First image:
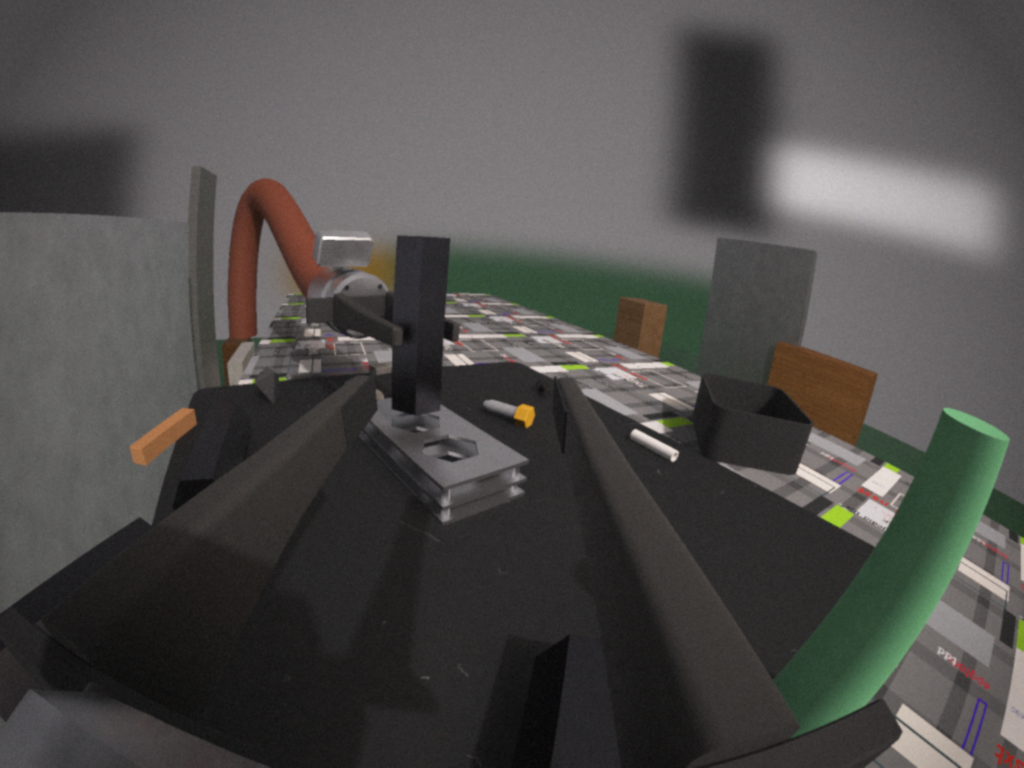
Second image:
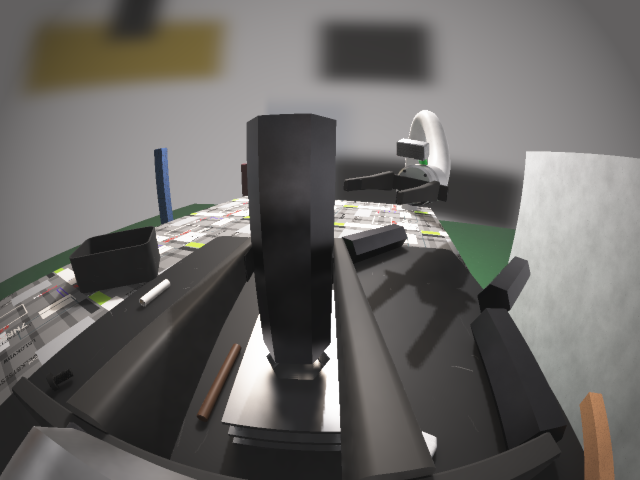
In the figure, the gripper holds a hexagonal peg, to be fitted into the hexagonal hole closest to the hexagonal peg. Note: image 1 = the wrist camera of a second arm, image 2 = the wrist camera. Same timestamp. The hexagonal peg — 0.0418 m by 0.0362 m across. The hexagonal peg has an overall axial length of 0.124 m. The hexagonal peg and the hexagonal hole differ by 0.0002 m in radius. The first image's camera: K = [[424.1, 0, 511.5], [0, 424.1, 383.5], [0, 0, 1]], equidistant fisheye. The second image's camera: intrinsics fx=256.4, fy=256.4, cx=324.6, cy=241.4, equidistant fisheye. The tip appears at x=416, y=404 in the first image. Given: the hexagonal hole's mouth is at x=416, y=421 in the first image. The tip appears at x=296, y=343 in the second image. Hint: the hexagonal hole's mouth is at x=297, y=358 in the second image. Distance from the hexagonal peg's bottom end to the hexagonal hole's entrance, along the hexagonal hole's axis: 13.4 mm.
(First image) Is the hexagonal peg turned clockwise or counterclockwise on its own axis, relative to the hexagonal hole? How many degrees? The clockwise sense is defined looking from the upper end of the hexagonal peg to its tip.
0°
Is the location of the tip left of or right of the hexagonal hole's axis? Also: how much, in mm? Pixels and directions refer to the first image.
0 mm
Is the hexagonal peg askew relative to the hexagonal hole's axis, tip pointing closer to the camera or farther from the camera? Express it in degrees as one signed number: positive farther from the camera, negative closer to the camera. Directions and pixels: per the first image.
0
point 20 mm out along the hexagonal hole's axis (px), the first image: x=416, y=396
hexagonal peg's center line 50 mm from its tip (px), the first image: x=418, y=340
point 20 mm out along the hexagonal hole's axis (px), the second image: x=296, y=335
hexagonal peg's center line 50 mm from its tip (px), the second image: x=292, y=270
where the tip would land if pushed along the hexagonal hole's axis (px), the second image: x=297, y=358
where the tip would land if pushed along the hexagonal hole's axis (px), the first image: x=416, y=421
